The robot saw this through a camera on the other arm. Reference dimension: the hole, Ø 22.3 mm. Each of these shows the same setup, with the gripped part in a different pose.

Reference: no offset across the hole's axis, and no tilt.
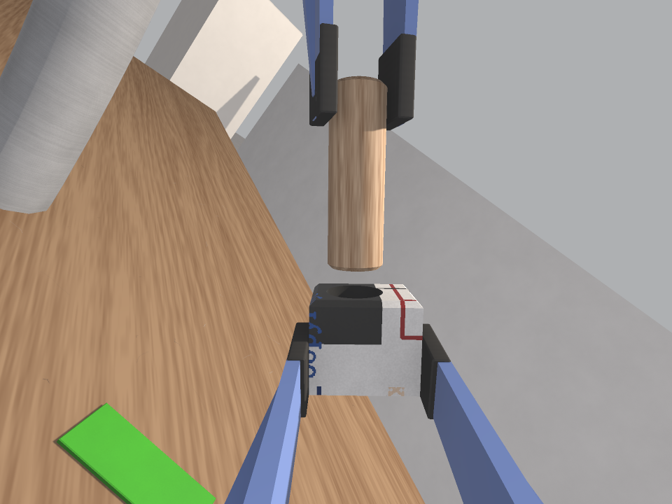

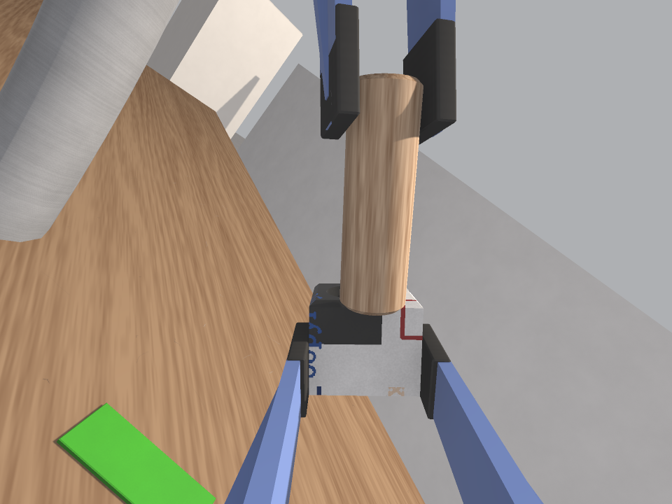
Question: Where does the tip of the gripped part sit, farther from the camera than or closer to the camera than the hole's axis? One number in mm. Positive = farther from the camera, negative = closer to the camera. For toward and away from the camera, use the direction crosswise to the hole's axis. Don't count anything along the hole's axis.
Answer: -23
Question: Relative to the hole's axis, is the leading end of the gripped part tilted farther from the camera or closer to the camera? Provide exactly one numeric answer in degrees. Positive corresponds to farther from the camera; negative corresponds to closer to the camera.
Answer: 7
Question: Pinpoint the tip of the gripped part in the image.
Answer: [371, 304]
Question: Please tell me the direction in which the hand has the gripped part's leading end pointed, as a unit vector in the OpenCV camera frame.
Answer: [-0.03, 0.97, 0.24]
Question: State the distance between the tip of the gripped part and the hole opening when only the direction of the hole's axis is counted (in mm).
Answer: 1 mm

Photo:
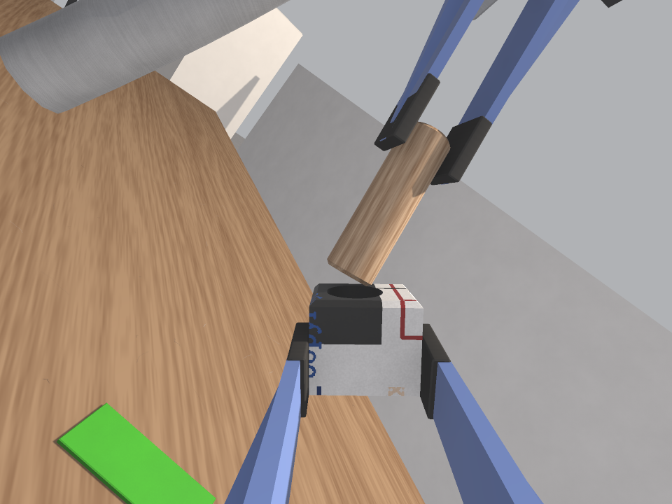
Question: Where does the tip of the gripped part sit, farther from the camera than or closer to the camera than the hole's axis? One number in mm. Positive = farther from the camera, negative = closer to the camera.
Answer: 9
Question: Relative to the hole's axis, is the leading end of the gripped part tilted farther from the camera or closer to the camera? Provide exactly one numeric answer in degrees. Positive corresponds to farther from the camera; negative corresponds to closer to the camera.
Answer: -10
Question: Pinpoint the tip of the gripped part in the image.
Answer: [347, 274]
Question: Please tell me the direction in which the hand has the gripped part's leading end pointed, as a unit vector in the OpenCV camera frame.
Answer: [-0.50, 0.86, -0.02]
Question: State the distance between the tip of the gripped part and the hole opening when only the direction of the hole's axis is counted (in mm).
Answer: 5 mm

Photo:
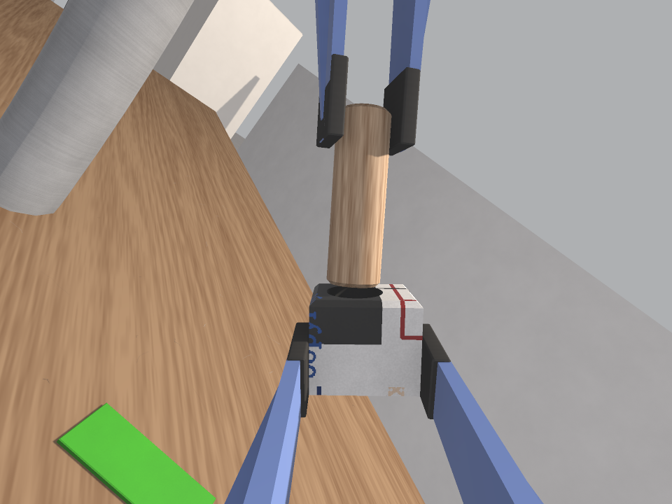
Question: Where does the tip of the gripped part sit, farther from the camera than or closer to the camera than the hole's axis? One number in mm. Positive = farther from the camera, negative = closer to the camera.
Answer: 3
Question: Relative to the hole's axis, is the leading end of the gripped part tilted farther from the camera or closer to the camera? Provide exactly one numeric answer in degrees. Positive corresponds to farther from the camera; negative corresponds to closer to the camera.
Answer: -4
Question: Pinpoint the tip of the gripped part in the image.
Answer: [352, 284]
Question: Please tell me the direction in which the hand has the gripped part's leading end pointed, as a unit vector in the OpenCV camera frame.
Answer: [-0.06, 1.00, 0.06]
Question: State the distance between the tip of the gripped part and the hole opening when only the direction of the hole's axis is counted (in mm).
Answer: 2 mm

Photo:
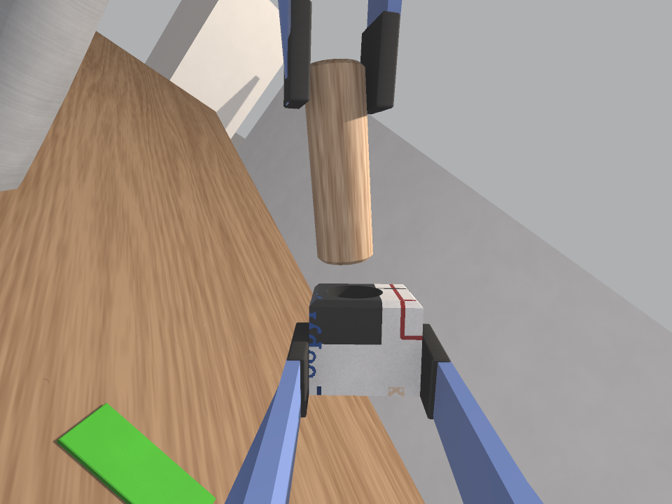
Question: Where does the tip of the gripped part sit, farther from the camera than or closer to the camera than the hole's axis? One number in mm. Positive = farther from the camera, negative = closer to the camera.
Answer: -1
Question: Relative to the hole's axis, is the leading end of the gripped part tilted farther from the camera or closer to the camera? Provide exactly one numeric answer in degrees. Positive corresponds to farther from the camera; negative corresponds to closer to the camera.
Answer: 8
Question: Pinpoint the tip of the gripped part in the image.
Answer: [345, 258]
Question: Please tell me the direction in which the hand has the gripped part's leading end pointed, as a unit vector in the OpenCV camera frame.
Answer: [0.07, 0.97, 0.25]
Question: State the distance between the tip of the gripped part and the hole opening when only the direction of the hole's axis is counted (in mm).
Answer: 13 mm

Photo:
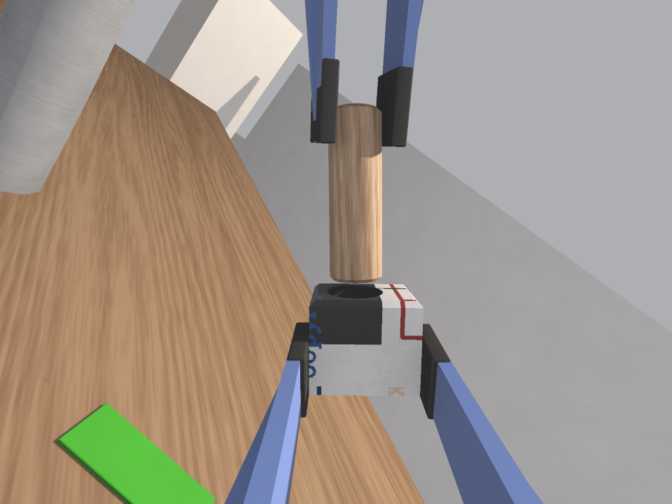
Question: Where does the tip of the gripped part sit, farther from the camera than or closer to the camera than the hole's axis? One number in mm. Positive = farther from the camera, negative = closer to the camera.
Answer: 9
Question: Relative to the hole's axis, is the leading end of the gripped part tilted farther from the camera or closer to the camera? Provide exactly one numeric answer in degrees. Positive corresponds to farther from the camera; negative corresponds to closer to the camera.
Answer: -1
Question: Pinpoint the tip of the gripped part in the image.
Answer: [355, 279]
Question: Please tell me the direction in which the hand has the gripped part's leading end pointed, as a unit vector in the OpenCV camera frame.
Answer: [0.01, 0.99, 0.10]
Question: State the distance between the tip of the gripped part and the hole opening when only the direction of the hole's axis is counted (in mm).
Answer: 3 mm

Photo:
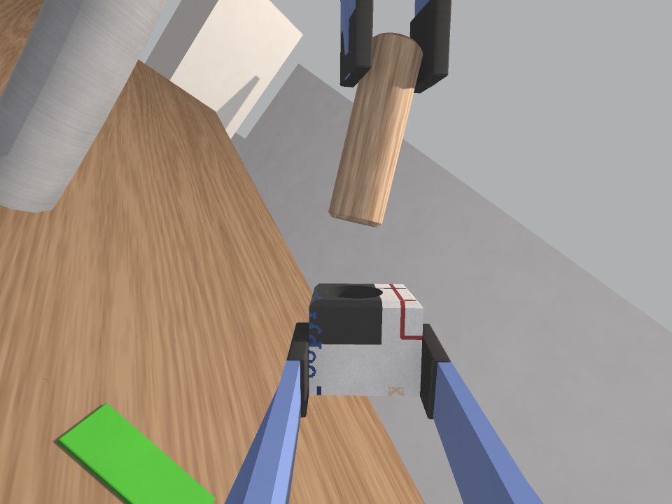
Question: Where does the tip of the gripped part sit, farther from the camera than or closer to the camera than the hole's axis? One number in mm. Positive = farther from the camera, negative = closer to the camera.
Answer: 2
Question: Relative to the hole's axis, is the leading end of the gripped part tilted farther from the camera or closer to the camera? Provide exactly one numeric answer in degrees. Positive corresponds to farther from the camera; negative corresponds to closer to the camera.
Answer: -4
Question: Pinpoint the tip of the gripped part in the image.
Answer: [354, 222]
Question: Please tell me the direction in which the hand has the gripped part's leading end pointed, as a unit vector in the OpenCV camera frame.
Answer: [-0.23, 0.97, 0.06]
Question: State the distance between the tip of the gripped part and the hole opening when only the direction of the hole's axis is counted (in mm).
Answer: 27 mm

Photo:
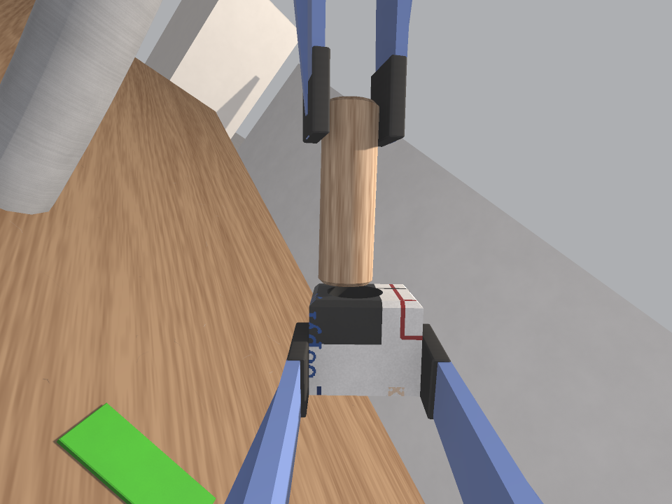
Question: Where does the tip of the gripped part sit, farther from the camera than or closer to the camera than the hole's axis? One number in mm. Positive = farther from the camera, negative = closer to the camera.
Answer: 1
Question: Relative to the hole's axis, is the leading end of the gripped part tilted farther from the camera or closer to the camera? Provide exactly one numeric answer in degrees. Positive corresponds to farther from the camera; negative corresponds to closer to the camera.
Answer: 0
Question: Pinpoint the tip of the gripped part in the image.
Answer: [345, 282]
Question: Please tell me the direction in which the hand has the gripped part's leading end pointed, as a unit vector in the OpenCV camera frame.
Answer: [-0.03, 0.99, 0.12]
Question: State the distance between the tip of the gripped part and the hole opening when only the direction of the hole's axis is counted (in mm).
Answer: 3 mm
